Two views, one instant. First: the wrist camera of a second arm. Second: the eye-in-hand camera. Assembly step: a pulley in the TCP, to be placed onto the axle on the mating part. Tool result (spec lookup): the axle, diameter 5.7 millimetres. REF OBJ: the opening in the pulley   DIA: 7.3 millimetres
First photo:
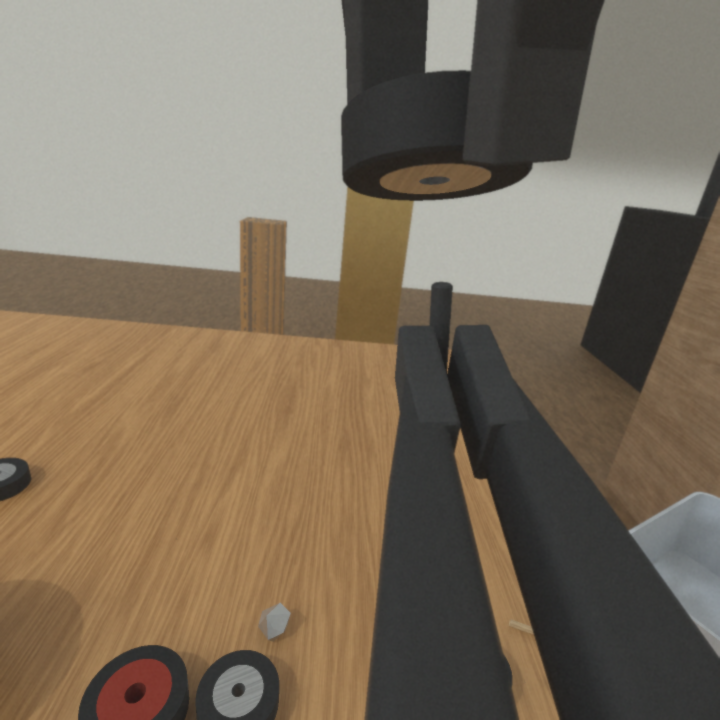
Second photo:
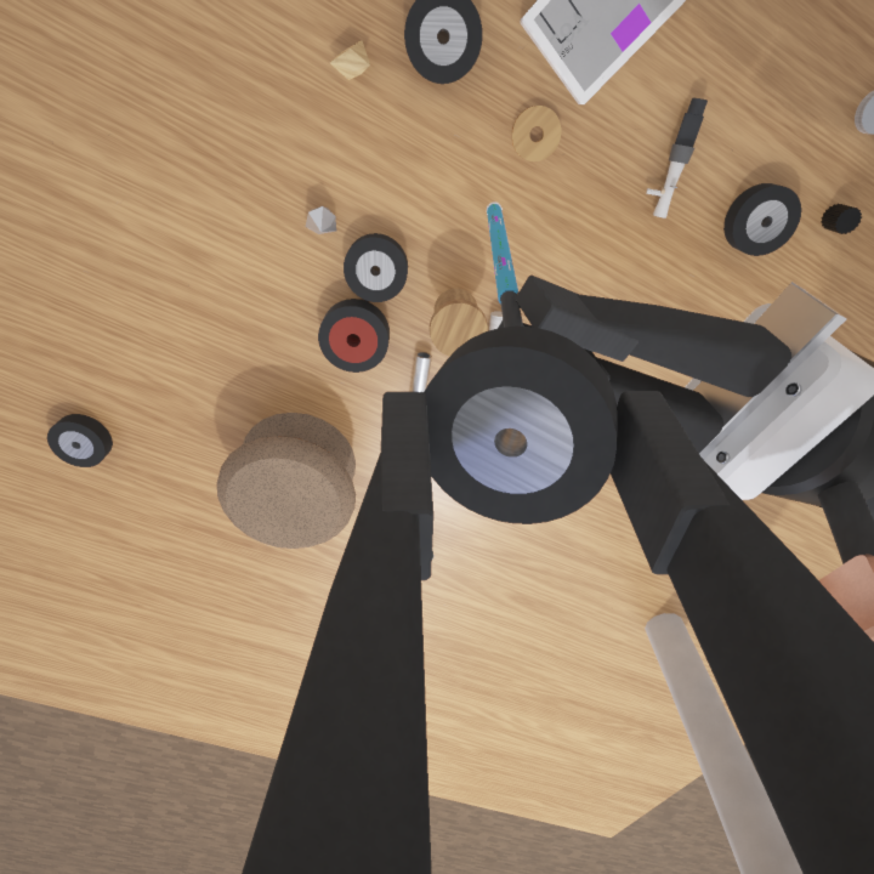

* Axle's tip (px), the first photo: (442,283)
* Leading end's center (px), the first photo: (434,180)
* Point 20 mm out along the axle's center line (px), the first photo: (447,203)
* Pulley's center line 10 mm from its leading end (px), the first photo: (434,136)
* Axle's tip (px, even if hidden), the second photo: (517,351)
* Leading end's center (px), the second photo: (520,414)
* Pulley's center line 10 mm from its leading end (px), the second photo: (513,434)
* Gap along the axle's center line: 25.3 mm
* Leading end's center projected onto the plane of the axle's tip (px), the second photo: (513,362)
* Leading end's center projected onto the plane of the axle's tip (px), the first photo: (429,284)
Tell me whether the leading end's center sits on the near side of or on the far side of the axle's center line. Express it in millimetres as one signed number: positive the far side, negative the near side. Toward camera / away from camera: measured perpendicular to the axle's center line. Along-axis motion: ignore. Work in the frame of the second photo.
3.1
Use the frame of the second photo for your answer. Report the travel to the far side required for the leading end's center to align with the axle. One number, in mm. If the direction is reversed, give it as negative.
-3.1
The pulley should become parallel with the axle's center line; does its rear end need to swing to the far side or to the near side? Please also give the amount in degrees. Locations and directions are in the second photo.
11 degrees to the far side
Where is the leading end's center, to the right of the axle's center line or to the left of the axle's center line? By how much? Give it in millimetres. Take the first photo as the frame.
3.3 mm left
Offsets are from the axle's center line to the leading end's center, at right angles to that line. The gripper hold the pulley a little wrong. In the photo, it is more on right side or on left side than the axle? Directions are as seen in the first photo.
Left side
